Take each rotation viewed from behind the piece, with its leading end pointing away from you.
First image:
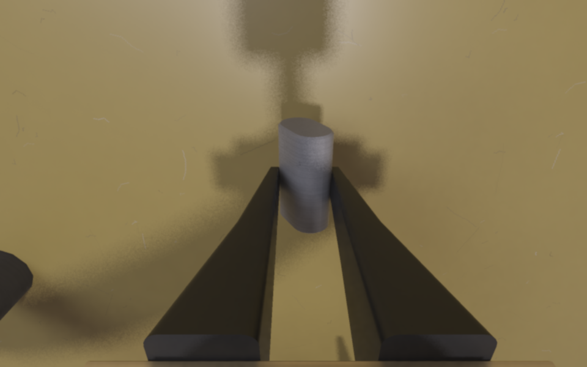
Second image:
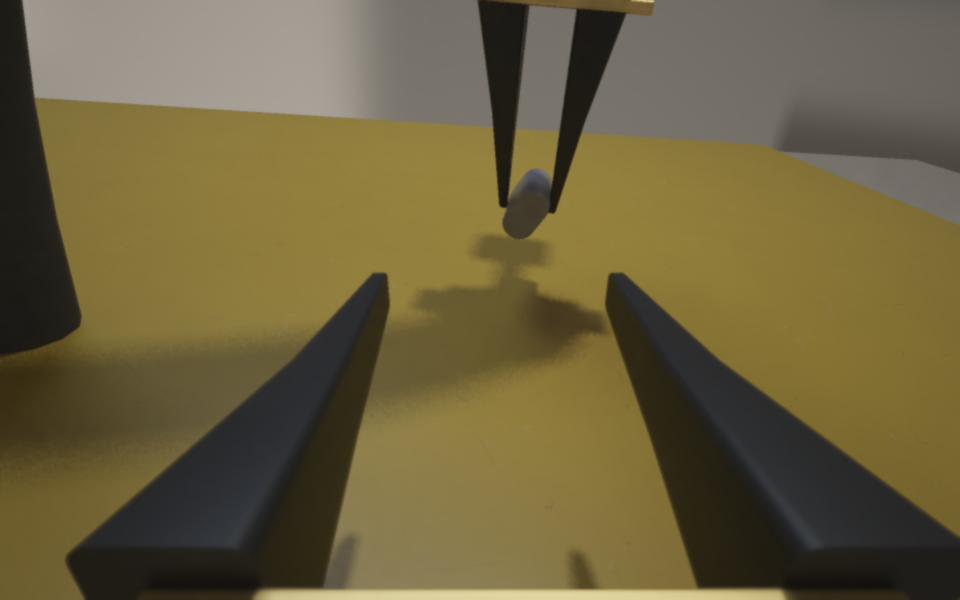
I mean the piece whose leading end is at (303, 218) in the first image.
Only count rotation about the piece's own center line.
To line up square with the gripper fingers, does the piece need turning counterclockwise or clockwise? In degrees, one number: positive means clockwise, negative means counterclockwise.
31
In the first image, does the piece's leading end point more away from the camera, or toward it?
Away
